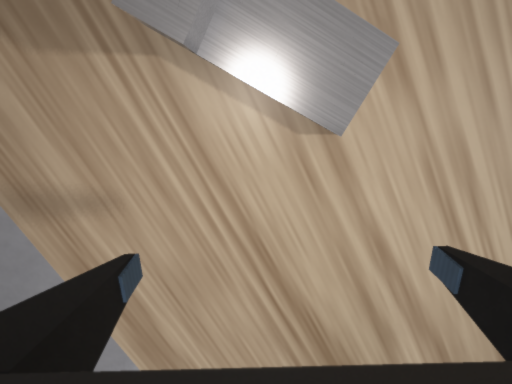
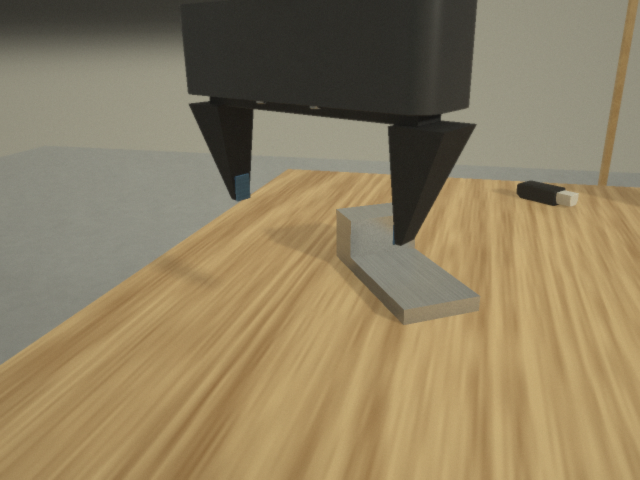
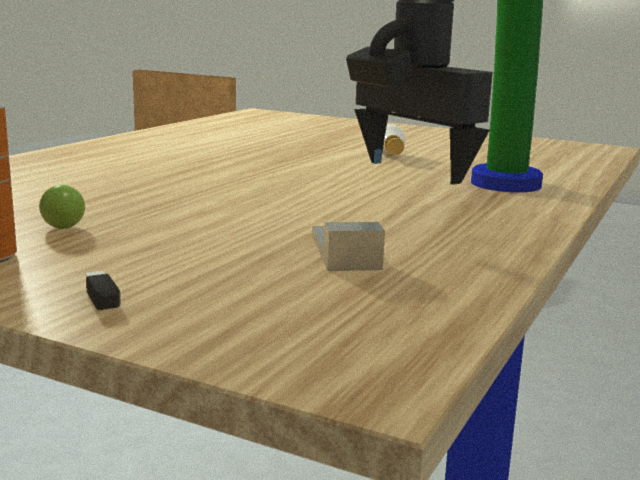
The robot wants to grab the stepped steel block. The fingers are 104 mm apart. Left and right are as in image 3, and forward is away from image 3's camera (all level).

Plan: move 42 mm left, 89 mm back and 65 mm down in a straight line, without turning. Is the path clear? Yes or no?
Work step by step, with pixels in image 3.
Path of the gripper's tip: [413, 173] to [373, 265]
Height above the table: 65 mm to 0 mm
After 100 mm, a finger hits the stepped steel block at [346, 235].
Answer: No
